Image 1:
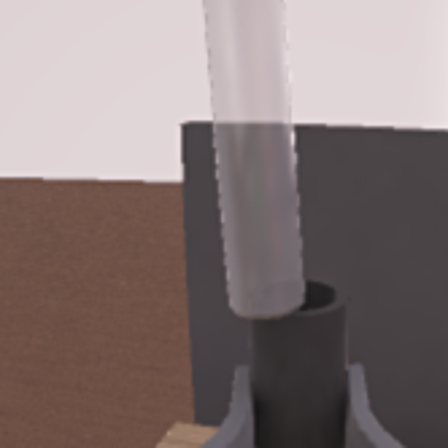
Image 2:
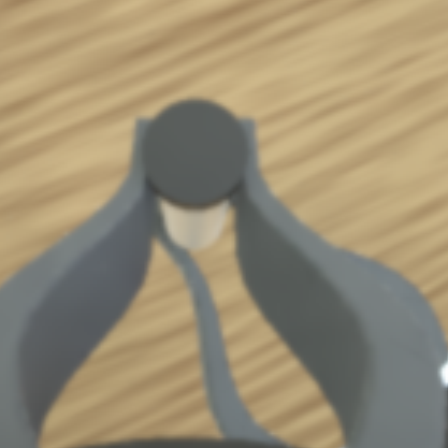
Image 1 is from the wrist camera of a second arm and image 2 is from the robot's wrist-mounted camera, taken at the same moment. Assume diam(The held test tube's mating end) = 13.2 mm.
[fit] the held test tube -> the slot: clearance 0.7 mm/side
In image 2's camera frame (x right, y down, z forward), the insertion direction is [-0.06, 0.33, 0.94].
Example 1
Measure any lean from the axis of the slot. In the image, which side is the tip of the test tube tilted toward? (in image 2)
Right
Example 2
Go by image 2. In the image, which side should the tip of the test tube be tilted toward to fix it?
Left
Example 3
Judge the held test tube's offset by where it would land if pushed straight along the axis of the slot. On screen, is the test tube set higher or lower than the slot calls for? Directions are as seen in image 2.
lower
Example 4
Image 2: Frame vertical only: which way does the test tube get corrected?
Toward the top
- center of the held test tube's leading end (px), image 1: (267, 306)
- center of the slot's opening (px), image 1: (298, 294)
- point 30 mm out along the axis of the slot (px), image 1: (296, 135)
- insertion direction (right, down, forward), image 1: [0.02, 0.92, 0.39]
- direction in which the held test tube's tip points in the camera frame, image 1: [0.07, 0.94, 0.35]
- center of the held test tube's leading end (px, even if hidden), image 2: (194, 222)
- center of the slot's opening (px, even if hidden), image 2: (196, 187)
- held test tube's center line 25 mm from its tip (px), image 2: (194, 207)
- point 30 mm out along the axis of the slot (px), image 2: (207, 165)
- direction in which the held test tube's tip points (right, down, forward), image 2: [0.01, 0.33, 0.94]
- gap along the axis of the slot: 1 mm
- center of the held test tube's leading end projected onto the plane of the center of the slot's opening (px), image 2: (194, 222)
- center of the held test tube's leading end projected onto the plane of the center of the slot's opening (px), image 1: (267, 309)
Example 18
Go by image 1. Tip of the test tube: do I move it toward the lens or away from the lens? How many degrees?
Away from the lens, 3°
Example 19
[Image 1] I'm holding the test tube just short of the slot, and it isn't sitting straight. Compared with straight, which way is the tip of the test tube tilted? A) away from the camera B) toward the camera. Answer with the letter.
B
